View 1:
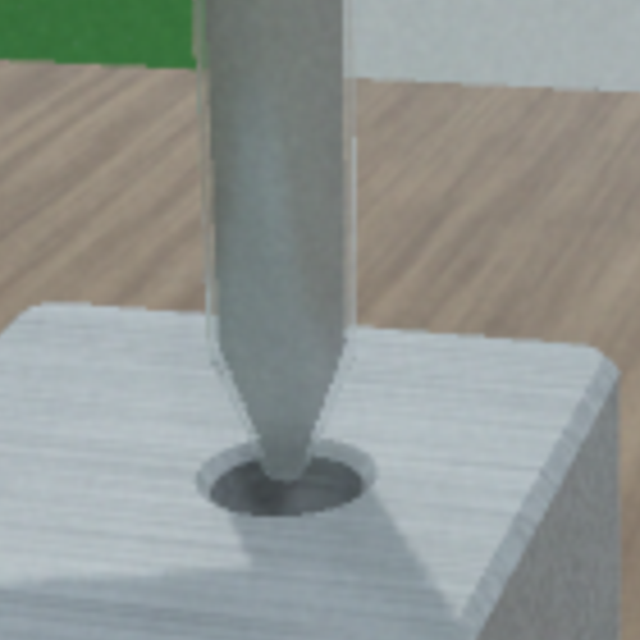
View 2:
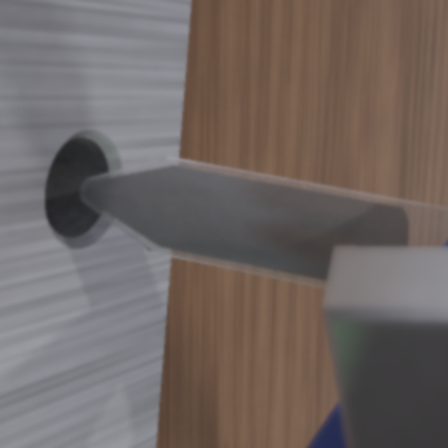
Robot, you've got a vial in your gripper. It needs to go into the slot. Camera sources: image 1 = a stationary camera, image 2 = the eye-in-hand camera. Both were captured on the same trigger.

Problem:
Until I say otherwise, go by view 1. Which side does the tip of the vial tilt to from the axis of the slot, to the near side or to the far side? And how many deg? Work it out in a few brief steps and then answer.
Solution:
If it were straight, the vial would be seen about 64° from end-on
It's seen about 64° from end-on
Its tail end leans 64 - 64 = 0°
=> 0°
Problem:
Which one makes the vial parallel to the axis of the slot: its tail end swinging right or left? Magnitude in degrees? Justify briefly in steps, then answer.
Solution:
Tip at (285, 473)
30 mm back along its center line: (277, 141)
If it were straight, that would be at (263, 142)
The difference has a component of 13.6 px right
At about 12.24 px/mm, that's 13.6 / 12.24 = 1.1 mm
Its tail end leans asin(1.1 / 30) = 2° that way, so its tip points left
=> 2° left
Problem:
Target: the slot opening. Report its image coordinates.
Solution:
(286, 475)
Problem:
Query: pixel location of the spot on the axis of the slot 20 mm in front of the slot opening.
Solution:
(272, 260)
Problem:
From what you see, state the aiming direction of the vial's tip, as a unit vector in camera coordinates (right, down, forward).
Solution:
[0.00, 0.87, 0.50]
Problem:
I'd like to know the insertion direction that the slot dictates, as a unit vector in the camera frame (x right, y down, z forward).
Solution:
[0.04, 0.86, 0.51]
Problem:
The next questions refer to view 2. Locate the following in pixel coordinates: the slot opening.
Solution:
(85, 189)
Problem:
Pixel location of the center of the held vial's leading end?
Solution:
(86, 190)
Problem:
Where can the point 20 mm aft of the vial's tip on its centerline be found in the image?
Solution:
(223, 217)
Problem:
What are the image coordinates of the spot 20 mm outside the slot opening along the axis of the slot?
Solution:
(219, 219)
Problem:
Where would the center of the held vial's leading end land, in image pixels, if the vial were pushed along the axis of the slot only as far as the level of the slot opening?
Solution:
(85, 190)
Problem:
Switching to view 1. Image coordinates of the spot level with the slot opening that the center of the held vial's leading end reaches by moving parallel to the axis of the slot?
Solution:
(285, 475)
